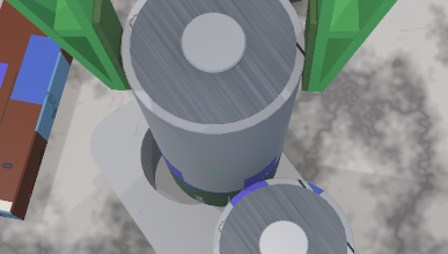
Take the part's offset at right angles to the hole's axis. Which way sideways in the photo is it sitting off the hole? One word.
right
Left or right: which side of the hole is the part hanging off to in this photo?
right
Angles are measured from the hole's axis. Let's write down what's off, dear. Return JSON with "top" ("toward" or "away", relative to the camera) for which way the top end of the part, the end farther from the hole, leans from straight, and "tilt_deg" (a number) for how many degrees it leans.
{"top": "toward", "tilt_deg": 3}
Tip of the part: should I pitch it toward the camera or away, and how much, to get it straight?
Toward, 3°
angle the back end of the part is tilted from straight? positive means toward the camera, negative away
+3°
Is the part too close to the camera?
Yes.
